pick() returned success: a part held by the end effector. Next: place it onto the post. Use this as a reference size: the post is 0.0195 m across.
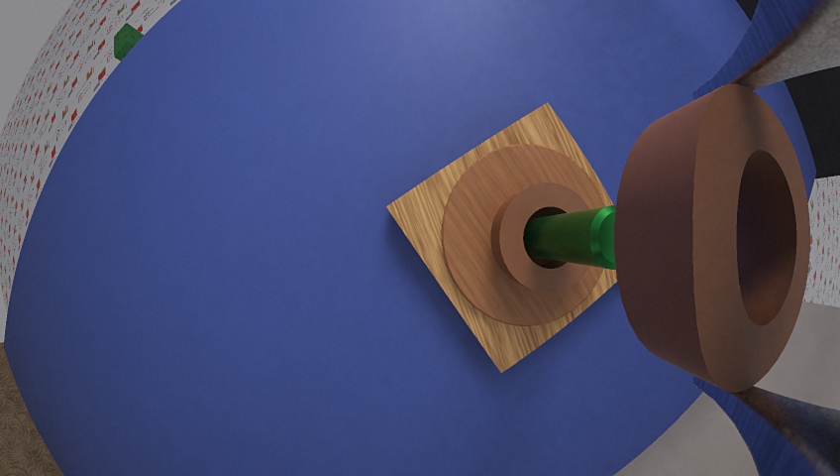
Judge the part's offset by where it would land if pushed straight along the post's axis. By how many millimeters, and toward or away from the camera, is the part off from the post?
3.4 mm toward the camera.
